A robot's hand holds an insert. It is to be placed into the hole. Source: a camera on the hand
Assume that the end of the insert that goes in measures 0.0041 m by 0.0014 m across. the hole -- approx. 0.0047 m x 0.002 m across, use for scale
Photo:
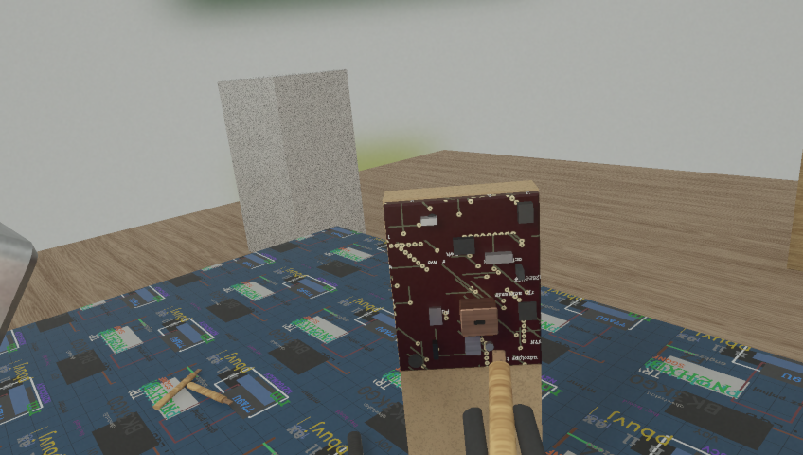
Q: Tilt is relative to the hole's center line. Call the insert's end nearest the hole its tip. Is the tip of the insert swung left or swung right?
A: It's swung right.
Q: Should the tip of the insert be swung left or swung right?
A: It should be swung left.
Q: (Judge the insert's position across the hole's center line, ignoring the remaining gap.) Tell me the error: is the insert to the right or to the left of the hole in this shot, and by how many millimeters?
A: To the right, 5 millimeters
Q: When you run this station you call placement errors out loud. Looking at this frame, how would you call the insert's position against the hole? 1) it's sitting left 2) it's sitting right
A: 2
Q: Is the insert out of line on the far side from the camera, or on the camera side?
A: On the camera side, 10 mm.
